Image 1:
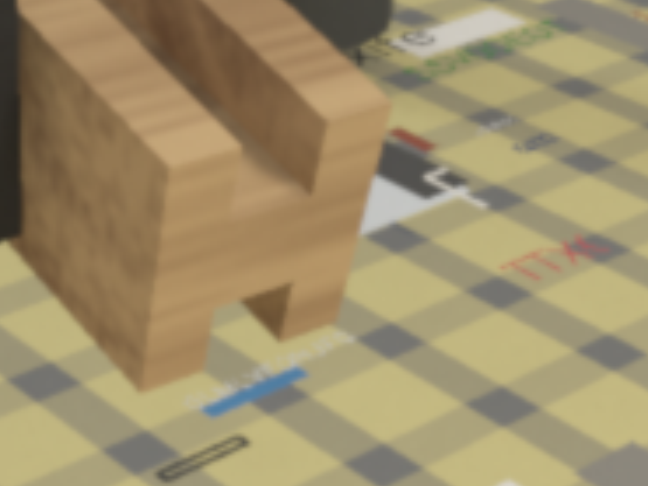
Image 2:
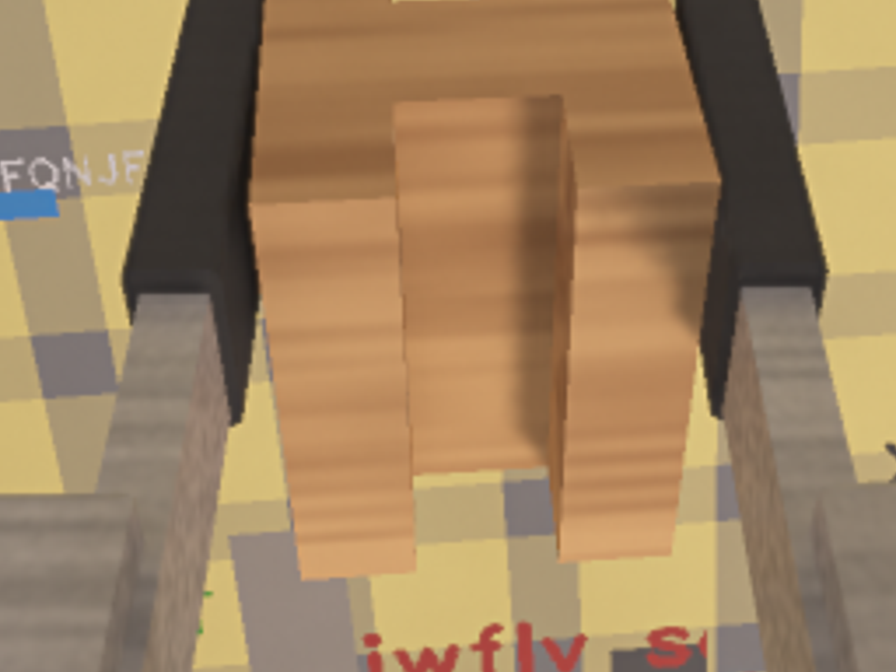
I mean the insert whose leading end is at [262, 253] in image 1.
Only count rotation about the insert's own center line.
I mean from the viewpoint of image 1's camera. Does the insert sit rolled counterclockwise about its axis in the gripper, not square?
no
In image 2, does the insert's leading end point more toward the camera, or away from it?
away
